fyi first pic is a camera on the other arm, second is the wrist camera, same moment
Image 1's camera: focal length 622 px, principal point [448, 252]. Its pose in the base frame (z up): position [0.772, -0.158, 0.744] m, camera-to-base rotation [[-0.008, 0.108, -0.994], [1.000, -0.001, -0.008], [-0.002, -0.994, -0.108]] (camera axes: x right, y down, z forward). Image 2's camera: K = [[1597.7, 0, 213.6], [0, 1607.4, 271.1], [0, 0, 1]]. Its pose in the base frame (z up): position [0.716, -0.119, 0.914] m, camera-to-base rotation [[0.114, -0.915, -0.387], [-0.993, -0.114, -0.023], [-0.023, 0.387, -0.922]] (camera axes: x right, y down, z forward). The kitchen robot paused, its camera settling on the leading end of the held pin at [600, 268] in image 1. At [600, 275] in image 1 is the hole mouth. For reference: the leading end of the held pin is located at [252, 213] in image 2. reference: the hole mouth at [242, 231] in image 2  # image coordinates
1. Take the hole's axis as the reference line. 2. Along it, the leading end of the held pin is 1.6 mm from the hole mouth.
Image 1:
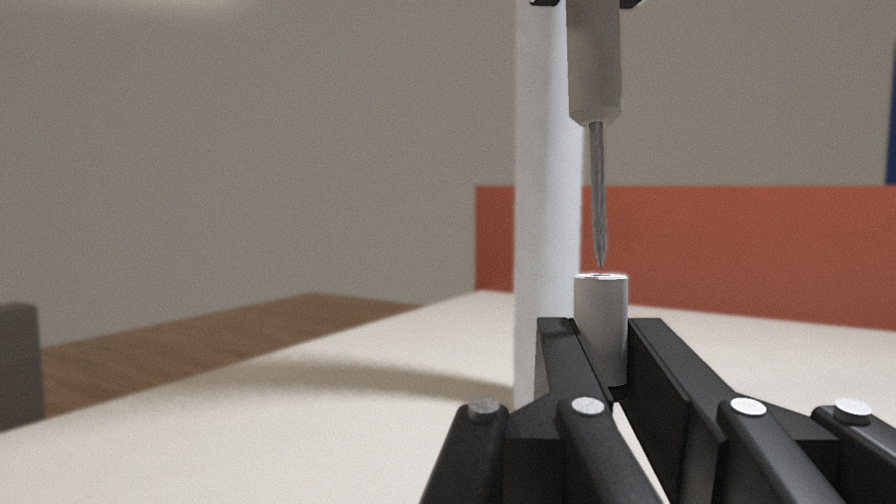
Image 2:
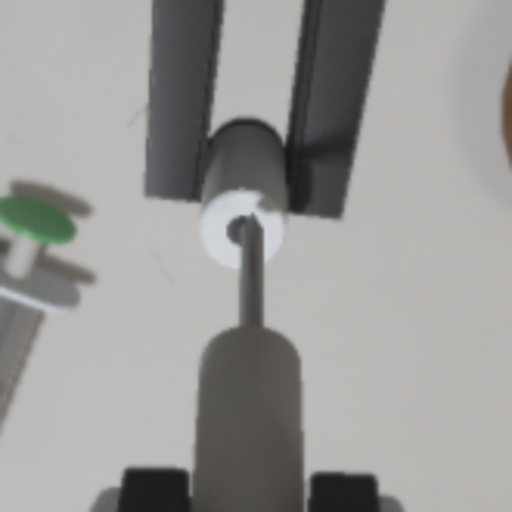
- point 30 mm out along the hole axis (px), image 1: [602, 131]
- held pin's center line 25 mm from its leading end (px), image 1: [596, 148]
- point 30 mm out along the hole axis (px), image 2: [238, 349]
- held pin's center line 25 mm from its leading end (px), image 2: [250, 328]
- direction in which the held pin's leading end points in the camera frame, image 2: [0.03, -0.54, 0.84]
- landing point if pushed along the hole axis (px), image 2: [252, 207]
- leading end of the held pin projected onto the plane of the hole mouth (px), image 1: [600, 276]

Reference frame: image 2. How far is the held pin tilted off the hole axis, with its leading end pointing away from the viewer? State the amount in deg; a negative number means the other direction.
-6

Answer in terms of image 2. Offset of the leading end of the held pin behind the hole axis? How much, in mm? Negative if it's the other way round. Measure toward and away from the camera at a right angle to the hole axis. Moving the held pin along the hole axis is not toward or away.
-3
